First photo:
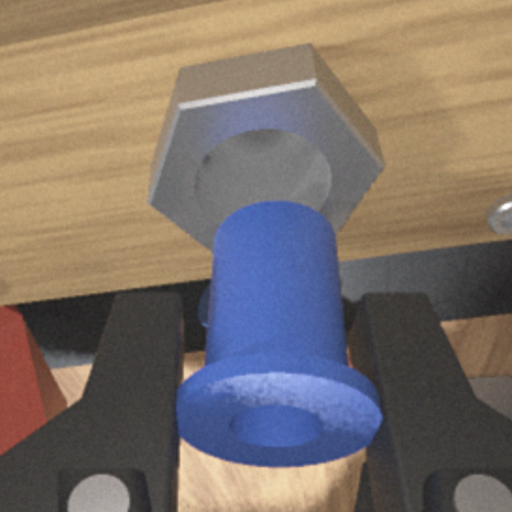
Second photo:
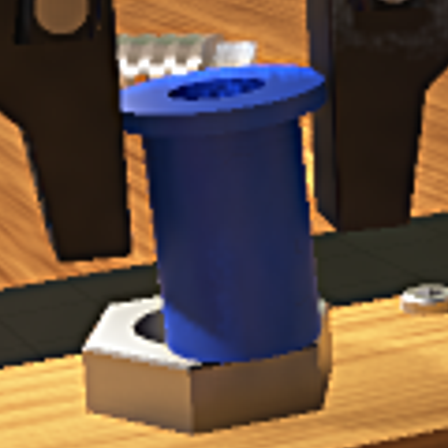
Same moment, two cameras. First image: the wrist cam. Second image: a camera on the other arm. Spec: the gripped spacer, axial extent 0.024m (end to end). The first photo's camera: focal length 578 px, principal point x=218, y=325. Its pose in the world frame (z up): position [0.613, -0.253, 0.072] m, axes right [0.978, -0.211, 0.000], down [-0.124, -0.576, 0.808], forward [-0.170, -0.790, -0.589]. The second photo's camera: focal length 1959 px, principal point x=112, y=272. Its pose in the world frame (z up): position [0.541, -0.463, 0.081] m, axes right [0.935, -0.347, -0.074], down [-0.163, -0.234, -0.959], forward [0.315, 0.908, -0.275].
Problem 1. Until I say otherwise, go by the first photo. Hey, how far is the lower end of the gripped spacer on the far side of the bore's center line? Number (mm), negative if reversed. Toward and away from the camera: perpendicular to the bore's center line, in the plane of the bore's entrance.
8.4
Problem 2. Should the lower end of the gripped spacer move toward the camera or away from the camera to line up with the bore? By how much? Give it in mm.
toward, 8.4 mm
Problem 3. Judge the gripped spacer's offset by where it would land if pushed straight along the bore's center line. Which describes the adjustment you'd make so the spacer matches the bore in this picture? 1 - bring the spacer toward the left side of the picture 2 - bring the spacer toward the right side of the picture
1
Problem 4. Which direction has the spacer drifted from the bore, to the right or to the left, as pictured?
It has drifted to the right.
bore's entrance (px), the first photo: x=262, y=187
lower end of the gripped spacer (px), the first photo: x=274, y=247
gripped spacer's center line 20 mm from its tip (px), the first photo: x=275, y=394
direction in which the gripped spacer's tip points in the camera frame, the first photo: [0.05, -0.80, 0.59]
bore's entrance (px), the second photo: x=208, y=322
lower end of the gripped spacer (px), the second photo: x=244, y=336
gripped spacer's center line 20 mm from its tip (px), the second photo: x=220, y=127
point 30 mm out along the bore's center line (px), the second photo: x=188, y=15
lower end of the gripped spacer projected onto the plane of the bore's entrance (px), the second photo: x=244, y=345
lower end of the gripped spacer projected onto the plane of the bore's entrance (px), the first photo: x=274, y=241
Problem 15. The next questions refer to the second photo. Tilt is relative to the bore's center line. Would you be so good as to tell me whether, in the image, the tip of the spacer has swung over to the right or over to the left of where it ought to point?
It has swung 3° over to the right.
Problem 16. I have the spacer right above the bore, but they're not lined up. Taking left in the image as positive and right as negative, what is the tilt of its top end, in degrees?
3°
